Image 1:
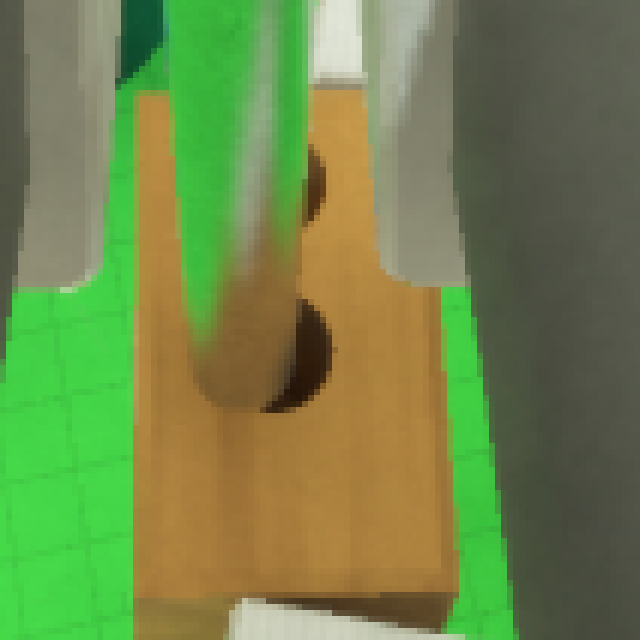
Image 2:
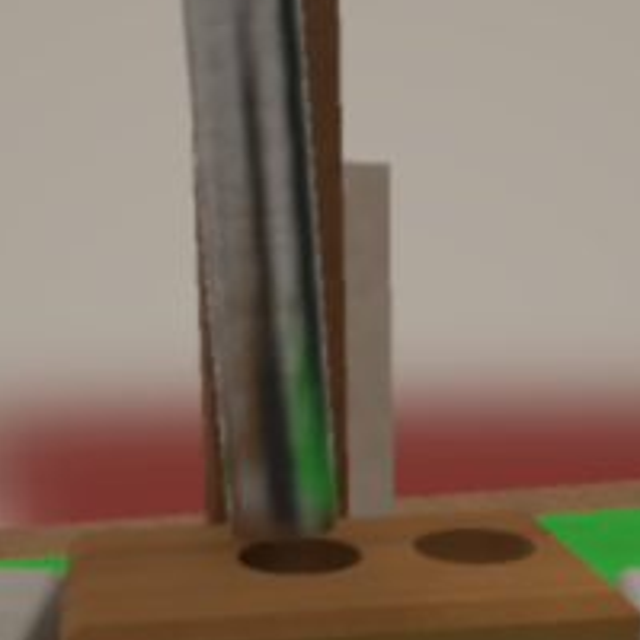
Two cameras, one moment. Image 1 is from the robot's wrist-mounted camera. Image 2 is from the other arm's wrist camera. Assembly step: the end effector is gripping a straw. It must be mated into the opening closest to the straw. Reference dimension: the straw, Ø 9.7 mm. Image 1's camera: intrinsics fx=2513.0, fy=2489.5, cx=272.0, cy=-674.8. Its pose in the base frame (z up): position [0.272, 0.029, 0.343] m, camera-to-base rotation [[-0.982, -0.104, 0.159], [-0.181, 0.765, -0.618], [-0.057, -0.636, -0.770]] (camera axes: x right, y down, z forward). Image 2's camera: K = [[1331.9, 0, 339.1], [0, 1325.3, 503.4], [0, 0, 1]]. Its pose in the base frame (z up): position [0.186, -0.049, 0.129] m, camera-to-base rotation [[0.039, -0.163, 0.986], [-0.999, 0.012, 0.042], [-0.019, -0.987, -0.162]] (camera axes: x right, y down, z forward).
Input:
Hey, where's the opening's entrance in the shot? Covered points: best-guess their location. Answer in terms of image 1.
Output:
[273, 349]
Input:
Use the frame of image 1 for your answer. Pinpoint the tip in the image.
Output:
[241, 354]
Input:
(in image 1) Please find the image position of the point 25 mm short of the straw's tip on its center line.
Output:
[241, 278]
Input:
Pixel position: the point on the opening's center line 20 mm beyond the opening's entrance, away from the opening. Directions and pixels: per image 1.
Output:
[285, 276]
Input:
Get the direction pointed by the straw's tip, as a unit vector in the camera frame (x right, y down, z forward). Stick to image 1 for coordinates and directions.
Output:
[-0.01, 0.59, 0.81]
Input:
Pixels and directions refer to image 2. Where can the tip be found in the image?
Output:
[284, 527]
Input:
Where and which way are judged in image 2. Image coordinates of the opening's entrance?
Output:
[300, 555]
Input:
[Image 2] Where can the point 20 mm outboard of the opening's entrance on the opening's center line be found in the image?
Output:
[296, 326]
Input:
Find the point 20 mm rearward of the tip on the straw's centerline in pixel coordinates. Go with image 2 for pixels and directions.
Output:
[265, 301]
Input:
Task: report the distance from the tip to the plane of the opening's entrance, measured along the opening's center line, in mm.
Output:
1.8
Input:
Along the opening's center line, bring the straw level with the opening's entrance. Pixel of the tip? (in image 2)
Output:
[284, 546]
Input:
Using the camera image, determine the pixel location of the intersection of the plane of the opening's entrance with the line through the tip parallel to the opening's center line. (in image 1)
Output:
[241, 361]
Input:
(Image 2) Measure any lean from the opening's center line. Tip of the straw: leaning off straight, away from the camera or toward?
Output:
Toward
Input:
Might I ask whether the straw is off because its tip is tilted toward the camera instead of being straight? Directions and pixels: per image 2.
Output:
Yes
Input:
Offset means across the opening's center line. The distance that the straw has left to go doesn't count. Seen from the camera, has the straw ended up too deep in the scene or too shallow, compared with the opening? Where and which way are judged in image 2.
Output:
Too deep
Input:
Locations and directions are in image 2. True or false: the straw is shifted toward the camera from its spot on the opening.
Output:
False
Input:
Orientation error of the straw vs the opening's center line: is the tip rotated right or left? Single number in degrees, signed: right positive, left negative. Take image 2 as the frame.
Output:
4
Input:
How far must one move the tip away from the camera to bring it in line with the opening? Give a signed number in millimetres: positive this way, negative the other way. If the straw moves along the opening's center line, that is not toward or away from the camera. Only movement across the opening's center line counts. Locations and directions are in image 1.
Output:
1.4
